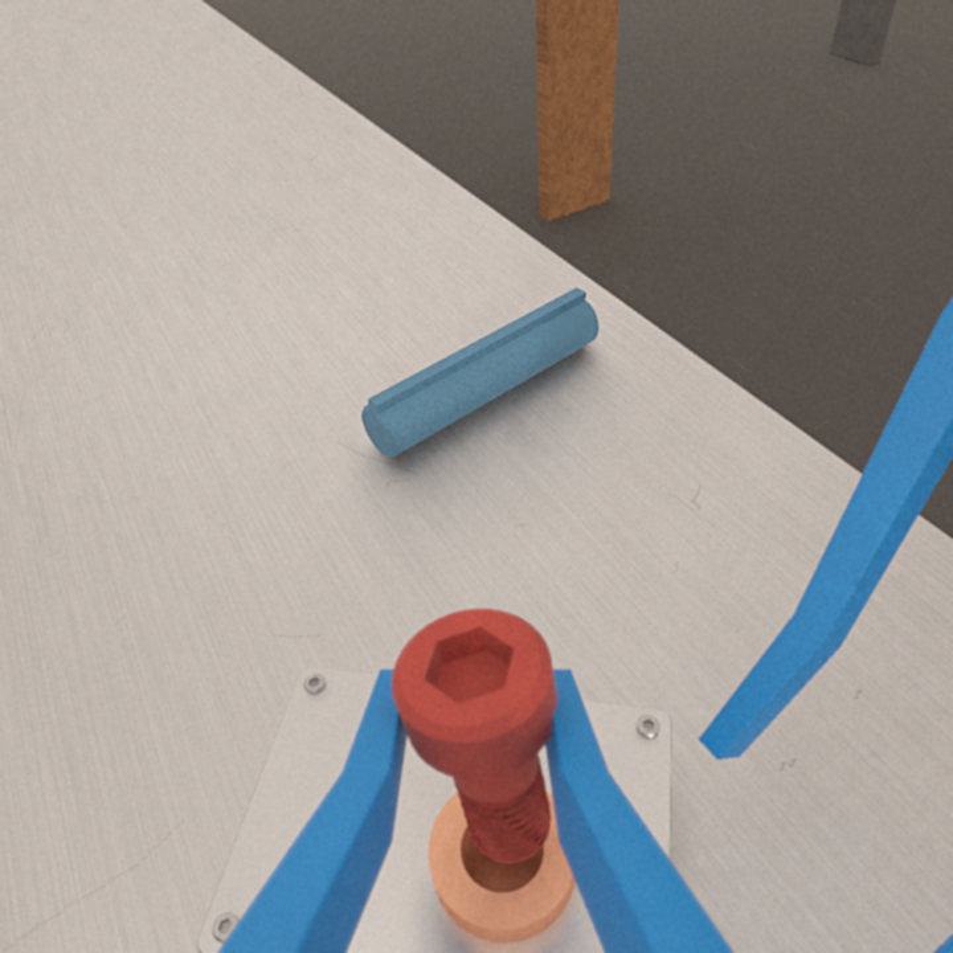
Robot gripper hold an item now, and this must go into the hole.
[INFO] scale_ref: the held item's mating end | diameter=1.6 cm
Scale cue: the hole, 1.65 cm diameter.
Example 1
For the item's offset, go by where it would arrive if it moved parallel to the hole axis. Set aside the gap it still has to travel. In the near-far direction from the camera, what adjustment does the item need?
Move it nearer the camera.

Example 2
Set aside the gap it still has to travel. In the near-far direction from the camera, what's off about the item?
It's too far from the camera.

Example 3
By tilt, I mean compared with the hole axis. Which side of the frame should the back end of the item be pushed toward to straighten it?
Right

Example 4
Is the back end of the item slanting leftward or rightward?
It slants leftward.

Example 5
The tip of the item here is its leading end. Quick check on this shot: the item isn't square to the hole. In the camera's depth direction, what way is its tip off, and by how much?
Toward the camera, 6°

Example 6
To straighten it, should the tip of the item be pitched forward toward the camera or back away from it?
The tip should be pitched back away from the camera.

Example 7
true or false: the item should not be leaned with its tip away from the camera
false

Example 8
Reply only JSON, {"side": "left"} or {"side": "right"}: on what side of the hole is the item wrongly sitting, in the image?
{"side": "right"}

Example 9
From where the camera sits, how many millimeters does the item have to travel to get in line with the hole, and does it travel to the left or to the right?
2 mm, to the left
